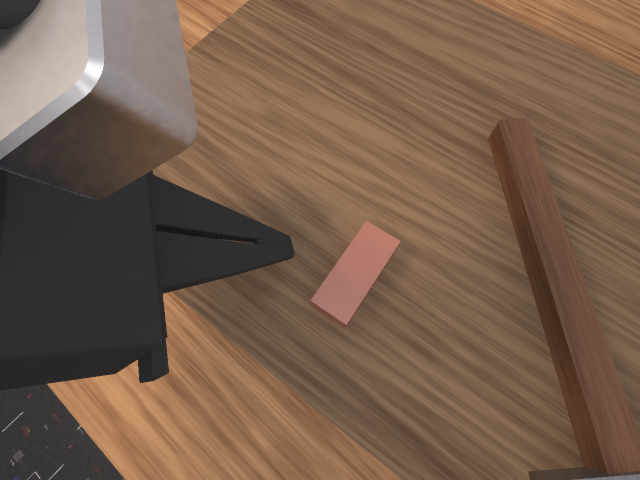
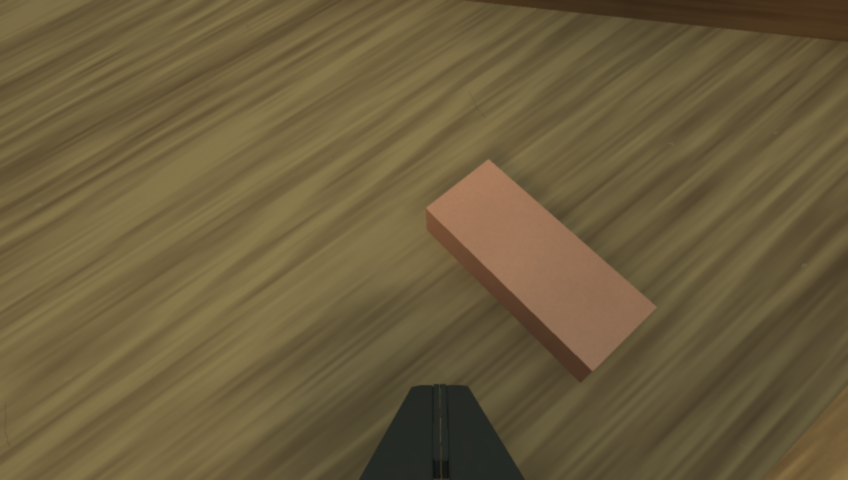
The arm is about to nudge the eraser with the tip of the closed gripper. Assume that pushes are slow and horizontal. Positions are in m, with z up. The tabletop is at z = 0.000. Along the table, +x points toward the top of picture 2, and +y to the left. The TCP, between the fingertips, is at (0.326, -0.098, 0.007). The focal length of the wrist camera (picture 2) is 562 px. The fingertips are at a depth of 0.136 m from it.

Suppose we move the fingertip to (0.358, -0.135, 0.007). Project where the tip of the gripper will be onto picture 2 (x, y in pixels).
(579, 269)

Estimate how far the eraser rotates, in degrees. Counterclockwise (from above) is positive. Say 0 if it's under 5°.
39
